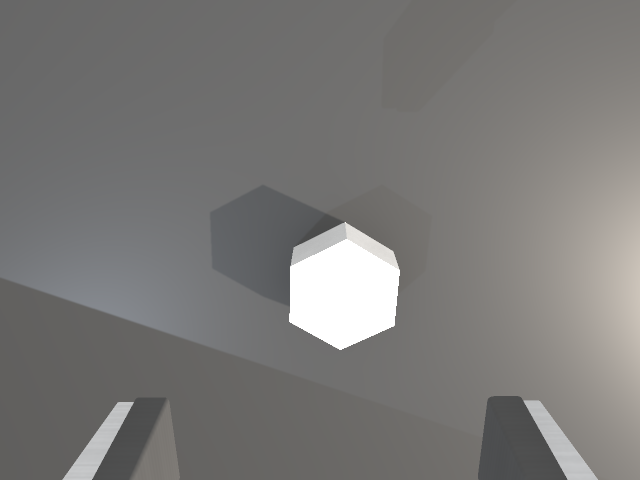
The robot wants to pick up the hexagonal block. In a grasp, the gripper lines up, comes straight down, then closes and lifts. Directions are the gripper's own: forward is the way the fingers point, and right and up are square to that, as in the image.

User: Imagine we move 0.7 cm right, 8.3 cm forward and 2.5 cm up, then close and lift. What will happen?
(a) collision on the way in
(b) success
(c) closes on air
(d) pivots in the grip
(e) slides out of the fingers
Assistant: e

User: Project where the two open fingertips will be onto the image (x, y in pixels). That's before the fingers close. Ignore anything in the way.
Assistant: (250, 217) and (440, 216)

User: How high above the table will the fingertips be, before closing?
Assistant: 0.4 cm

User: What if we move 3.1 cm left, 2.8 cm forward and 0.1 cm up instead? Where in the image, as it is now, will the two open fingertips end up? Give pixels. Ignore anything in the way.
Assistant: (88, 362) and (336, 361)

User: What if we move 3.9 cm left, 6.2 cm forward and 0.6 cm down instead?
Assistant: (112, 322) and (310, 321)

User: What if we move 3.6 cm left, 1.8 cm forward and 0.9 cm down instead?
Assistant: (59, 418) and (318, 417)

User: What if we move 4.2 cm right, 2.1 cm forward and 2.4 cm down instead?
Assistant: (357, 453) and (604, 452)

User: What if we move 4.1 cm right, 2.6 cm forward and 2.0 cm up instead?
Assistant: (354, 301) and (622, 300)
